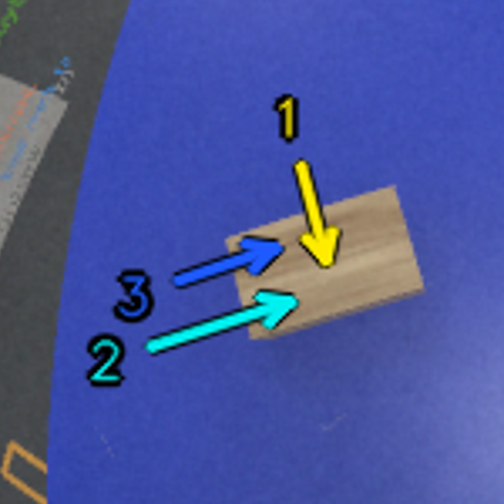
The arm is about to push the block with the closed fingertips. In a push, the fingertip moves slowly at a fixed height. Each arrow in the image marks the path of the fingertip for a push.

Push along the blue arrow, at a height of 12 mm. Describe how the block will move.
It slides, and turns clockwise by about 15° (seen from above).

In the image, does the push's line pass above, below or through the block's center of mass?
Above it

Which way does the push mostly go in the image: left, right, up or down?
right

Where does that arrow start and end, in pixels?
From [178, 280] to [275, 248]
